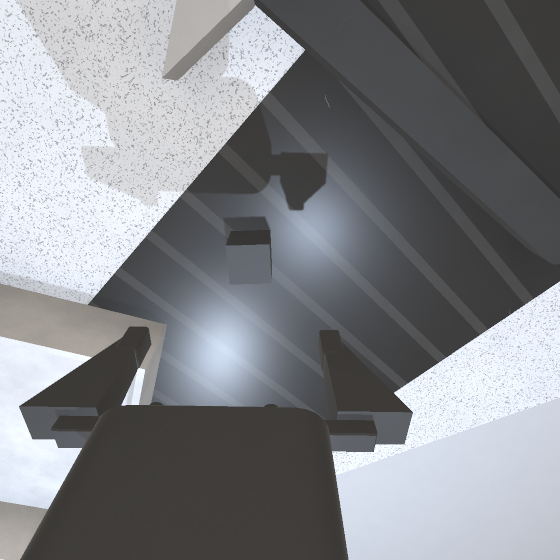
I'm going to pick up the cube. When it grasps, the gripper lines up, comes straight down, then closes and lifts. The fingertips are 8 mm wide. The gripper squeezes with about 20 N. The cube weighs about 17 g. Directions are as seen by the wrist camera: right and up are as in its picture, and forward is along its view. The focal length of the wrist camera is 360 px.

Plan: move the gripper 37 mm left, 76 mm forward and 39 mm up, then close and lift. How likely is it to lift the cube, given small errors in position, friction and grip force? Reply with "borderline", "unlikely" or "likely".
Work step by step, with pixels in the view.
Open fingertips: [136, 258] and [250, 261]
Their height above the table: 14 mm
Way in: a finger hits the cube at [261, 262].
Answer: unlikely

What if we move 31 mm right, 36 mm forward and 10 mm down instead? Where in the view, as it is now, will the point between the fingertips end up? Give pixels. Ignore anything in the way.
[299, 345]

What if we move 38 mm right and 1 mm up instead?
[320, 334]

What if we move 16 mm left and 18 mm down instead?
[199, 377]

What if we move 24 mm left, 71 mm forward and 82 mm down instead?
[211, 446]

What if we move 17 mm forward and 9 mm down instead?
[239, 349]

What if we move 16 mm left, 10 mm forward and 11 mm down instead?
[204, 358]

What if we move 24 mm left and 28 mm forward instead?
[196, 329]

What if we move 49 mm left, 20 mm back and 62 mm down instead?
[102, 504]
